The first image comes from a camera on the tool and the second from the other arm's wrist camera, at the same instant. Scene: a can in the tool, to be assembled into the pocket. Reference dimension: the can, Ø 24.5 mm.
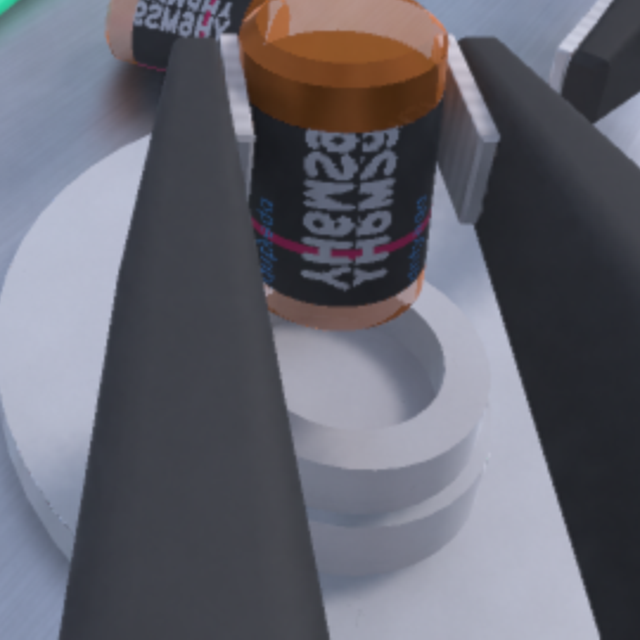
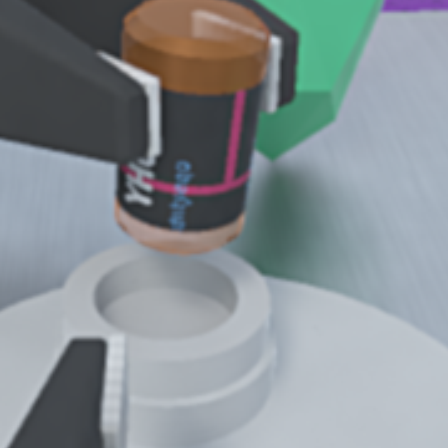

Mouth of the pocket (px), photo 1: [342, 348]
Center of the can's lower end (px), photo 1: [330, 278]
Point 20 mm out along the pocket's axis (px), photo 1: [359, 244]
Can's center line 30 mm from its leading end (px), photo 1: [339, 91]
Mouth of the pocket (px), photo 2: [165, 295]
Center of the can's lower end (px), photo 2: [178, 225]
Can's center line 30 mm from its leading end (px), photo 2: [193, 74]
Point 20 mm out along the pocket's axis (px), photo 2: [166, 207]
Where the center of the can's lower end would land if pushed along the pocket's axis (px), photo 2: [177, 287]
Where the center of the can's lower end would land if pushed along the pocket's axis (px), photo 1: [319, 352]

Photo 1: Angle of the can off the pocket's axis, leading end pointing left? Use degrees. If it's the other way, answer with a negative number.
-4

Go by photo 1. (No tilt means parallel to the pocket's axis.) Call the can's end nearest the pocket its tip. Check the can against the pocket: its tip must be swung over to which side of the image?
Left

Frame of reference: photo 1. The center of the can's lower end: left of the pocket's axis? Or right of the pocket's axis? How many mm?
Left, 3.1 mm

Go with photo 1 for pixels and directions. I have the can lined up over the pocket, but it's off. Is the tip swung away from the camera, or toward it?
Toward the camera.

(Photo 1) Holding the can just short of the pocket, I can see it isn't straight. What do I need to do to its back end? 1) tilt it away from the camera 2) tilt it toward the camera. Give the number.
2

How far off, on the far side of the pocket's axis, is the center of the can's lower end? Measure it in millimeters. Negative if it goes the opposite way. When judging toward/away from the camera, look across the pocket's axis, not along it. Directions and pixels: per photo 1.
-1.6

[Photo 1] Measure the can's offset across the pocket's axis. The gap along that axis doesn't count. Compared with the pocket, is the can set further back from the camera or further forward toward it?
Further forward
